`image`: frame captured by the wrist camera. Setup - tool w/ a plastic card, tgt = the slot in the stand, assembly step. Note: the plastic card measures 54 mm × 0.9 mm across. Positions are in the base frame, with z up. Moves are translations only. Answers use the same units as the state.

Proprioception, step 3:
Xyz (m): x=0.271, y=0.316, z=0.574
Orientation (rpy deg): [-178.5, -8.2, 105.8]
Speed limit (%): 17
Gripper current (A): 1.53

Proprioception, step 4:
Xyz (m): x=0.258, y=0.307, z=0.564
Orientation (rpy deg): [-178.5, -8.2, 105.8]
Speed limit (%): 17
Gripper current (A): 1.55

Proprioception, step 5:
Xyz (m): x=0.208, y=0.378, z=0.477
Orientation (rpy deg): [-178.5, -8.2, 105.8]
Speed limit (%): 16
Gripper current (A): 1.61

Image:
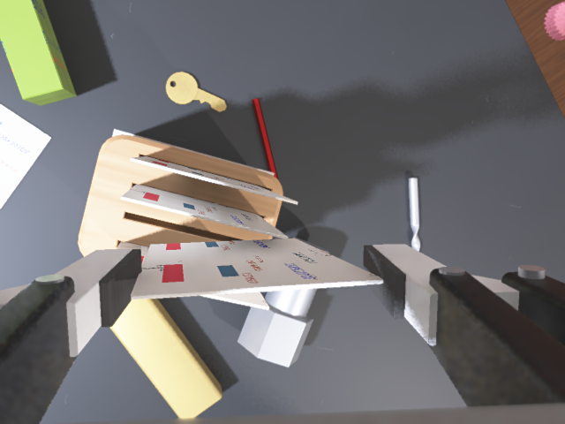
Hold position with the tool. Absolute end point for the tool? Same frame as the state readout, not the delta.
x=0.208, y=0.378, z=0.477
